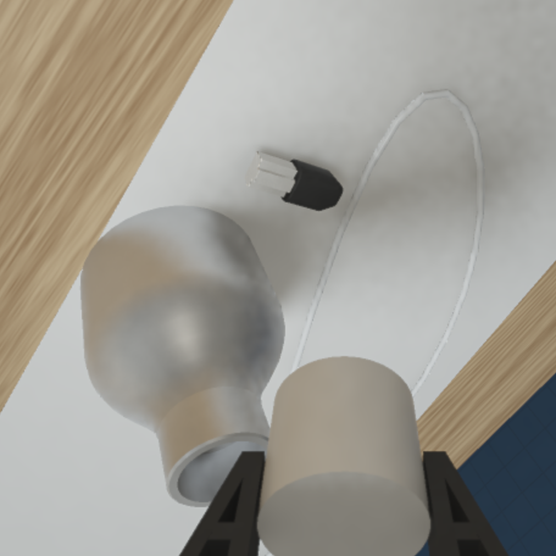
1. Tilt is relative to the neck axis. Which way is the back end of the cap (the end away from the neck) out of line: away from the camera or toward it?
Toward it
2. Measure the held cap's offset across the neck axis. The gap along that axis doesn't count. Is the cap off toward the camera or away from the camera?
toward the camera
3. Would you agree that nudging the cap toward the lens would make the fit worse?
Yes
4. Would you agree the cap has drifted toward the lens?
Yes
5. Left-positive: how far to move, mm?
34.1 mm
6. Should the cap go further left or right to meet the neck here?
left
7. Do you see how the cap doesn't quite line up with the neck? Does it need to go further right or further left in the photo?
It needs to go further left.
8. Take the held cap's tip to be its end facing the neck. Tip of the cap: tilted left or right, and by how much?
Right by 21°
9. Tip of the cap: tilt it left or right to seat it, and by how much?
Left by 21°
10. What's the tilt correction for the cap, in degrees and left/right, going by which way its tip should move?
21° left
